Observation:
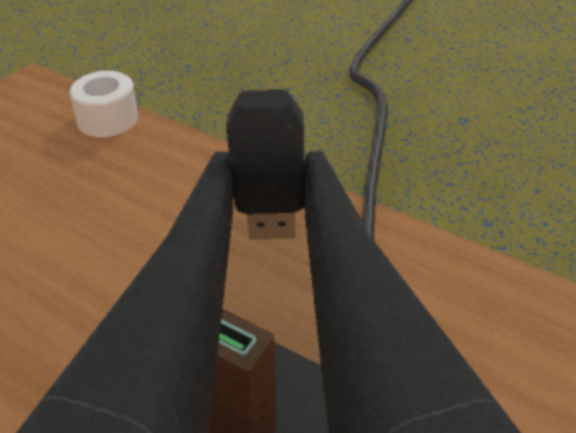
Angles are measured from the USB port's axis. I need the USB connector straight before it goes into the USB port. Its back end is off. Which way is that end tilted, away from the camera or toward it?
Toward the camera.
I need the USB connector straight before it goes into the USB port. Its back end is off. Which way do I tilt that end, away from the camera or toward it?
Away from the camera.
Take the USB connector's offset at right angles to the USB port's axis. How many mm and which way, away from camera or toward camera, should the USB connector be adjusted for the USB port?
8.0 mm toward the camera.
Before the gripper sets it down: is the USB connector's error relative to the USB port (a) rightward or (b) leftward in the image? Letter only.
a
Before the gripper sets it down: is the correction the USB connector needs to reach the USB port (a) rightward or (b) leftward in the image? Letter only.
b
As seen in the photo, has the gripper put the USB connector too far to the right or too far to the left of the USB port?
It has put it too far to the right.
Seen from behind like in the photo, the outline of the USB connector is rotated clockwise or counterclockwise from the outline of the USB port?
counterclockwise
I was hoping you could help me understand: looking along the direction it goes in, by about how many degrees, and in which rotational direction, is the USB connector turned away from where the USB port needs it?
31.5° counterclockwise
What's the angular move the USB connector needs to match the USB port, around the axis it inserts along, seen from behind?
31.5 degrees clockwise
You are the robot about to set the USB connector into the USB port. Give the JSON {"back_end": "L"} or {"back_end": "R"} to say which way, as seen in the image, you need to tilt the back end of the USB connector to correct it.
{"back_end": "R"}
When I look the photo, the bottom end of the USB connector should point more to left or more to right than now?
left
